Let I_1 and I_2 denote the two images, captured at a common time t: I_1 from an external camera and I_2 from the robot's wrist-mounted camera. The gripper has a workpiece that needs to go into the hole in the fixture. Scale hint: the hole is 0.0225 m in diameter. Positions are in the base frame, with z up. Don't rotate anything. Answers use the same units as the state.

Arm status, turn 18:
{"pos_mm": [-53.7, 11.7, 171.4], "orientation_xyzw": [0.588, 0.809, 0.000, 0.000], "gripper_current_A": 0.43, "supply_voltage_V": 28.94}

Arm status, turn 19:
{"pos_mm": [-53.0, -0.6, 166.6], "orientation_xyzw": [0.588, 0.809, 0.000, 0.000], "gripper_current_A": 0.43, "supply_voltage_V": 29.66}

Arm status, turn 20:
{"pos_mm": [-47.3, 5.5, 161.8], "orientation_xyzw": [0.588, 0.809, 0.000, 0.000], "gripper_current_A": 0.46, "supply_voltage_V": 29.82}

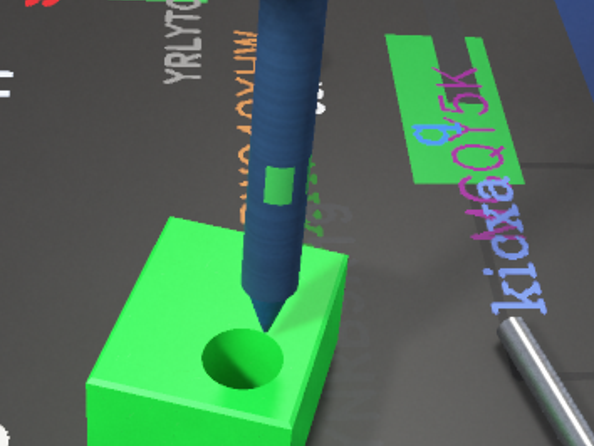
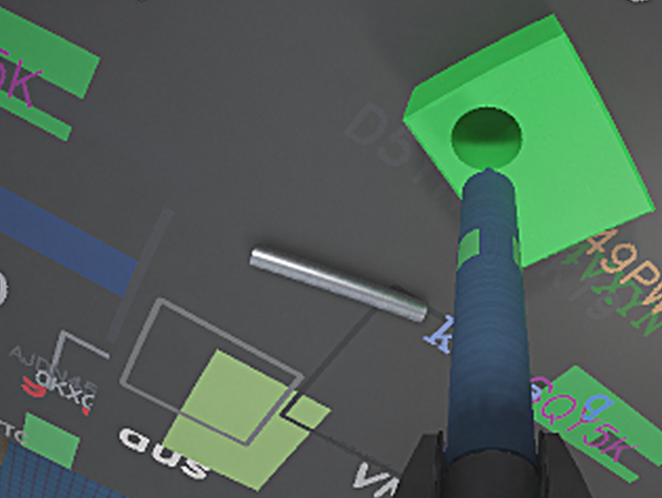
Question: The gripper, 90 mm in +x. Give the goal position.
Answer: [42.7, 5.5, 161.8]
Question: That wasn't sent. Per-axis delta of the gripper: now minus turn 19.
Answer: [5.7, 6.1, -4.8]
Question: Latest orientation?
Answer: [0.588, 0.809, 0.000, 0.000]
